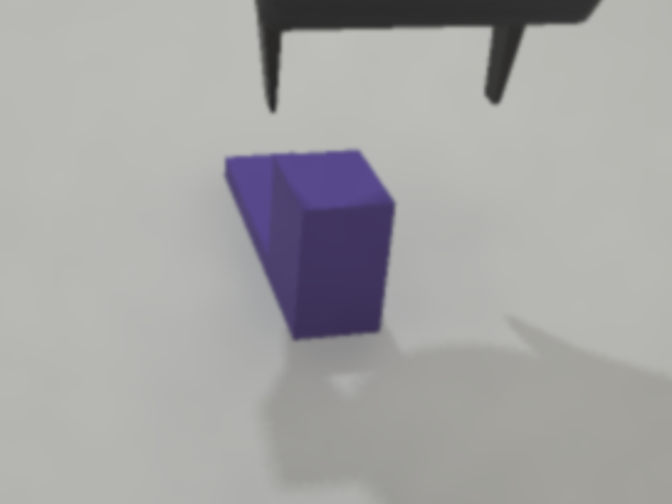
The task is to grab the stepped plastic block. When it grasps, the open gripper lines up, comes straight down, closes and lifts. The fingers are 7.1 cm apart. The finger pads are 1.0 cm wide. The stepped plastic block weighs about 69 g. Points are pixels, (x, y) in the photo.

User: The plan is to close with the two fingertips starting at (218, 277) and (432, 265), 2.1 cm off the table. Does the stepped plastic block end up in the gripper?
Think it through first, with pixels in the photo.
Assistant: Way in: clear.
The fingers overlap it by 2.9 cm from their tips.
Width at the pads: 2.9 cm
Once gripped, the pads press on it head-on.
Weight: about 69 g
Center of mass: (312, 232), 2.7 cm horizontally from the middle of where it's gripped
The pads can hold that.
Answer: Yes.
